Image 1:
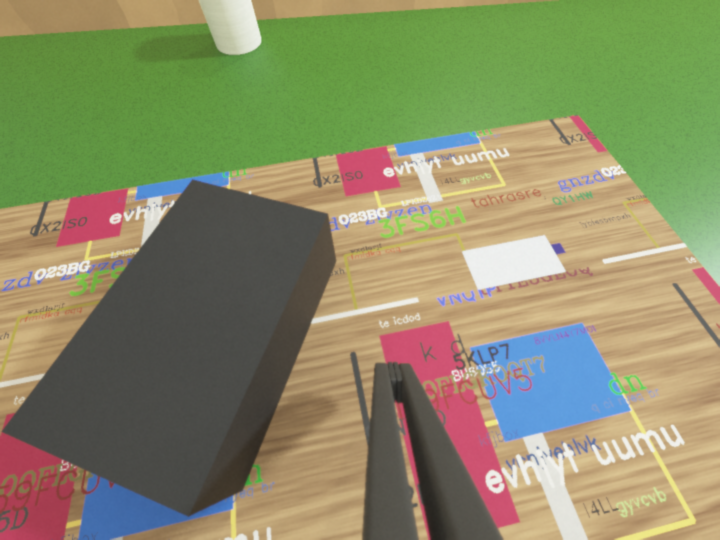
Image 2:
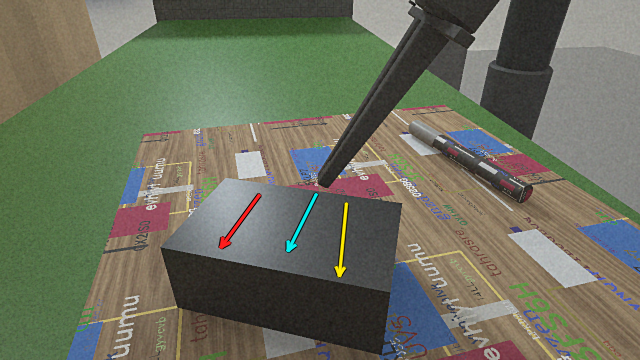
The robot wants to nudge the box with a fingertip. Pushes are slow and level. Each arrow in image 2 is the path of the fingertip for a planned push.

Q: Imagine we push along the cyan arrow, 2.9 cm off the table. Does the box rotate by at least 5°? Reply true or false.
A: false

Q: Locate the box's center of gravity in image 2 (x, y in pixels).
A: (292, 254)
